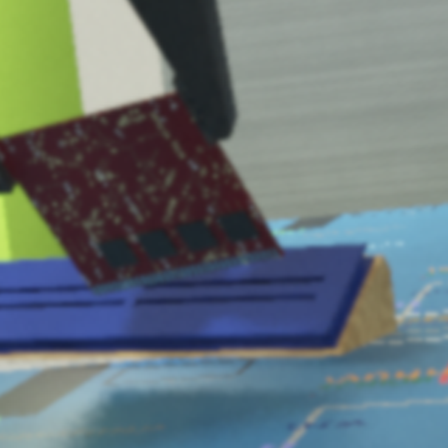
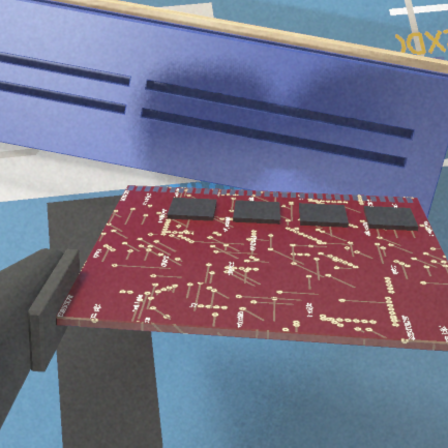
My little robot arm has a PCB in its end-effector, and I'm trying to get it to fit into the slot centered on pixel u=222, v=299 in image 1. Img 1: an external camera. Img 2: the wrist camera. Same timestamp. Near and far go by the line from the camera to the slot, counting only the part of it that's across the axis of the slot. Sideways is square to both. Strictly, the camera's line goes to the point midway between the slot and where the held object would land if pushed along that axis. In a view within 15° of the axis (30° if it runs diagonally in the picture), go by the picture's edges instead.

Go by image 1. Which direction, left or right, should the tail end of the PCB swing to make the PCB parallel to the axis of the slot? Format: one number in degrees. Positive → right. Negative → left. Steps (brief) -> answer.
Leading end at (188, 275)
50 mm back along its center line: (110, 156)
If it were straight, that would be at (116, 155)
The difference has a component of 5.1 px left
At about 3.43 px/mm, that's 5.1 / 3.43 = 1.5 mm
Its tail end leans asin(1.5 / 50) = 2° that way, so its leading end points right
So: +2
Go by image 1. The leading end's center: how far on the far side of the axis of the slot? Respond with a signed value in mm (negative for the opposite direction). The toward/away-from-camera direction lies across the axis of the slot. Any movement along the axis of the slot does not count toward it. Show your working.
Image 1: leading end at (188, 275), slot at (222, 299)
Image 2: leading end at (269, 194), slot at (272, 137)
Let g be the gap along the axis, d the offset away from image 1's camera, and s the offset to the right in image 1
s ≈ -5.5 mm
In image 1 it looks 11.6 mm out along the axis: 0.8 g + 0.6 d = 11.6
In image 2 it looks 13.1 mm out along the axis: 0.28 g - 0.87 d - 0.41 s = 13.1
Solving: g = 19.2 mm, d = -6.3 mm
So: -6.3
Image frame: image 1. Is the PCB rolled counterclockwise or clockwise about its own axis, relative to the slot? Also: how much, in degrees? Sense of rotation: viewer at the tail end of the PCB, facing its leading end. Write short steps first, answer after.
Across its leading end, its midline runs from (99, 294) to (281, 255)
Matched to the slot, that would run from (105, 281) to (276, 268)
So it's rolled about 10° counterclockwise
So: 10° counterclockwise
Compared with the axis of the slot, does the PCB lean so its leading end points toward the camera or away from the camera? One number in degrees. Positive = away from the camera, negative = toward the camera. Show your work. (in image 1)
Leading end at (188, 275)
50 mm back along its center line: (110, 156)
If it were straight, that would be at (116, 155)
The difference has a component of 2.1 px away from the camera
At about 1.77 px/mm, that's 2.1 / 1.77 = 1.2 mm
Its tail end leans asin(1.2 / 50) = 1° that way, so its leading end points toward the camera
So: -1
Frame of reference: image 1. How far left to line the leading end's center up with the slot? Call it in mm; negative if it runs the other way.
-5.5
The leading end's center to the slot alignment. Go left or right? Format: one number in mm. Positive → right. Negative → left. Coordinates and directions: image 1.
+5.5
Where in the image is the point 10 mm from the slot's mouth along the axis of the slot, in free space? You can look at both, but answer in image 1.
(209, 276)
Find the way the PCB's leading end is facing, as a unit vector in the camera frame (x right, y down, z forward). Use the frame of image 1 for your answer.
[0.44, 0.72, 0.54]
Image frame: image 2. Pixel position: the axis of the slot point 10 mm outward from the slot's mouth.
(273, 149)
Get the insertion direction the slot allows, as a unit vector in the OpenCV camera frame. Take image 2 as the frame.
[0.10, -0.27, 0.96]
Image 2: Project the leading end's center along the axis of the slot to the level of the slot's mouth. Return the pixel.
(267, 168)
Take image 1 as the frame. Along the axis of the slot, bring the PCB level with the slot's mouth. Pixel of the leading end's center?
(213, 318)
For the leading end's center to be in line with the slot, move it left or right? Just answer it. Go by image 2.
Right
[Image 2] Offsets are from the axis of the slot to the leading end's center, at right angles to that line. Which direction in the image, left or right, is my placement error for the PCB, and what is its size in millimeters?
Left, 2.1 mm
